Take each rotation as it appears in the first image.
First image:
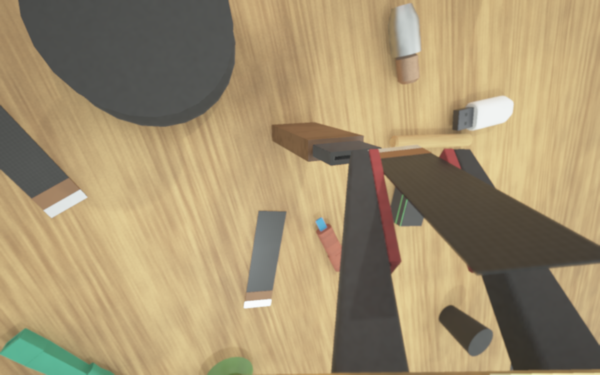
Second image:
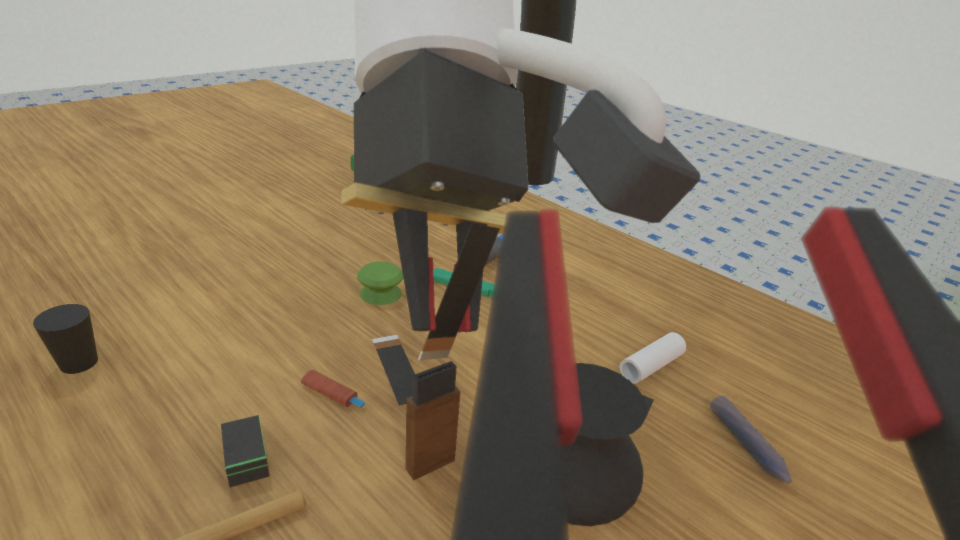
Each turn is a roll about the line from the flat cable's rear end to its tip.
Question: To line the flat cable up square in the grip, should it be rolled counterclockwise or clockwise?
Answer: Clockwise
